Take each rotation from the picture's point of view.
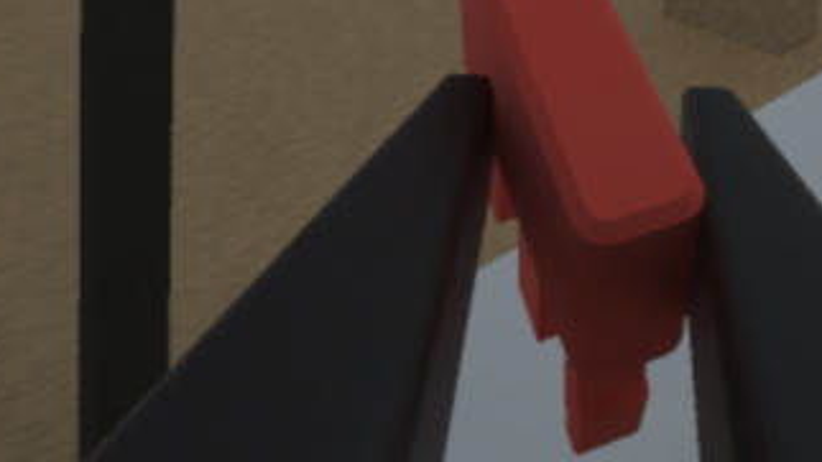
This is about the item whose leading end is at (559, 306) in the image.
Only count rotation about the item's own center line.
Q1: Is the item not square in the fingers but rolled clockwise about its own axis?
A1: no
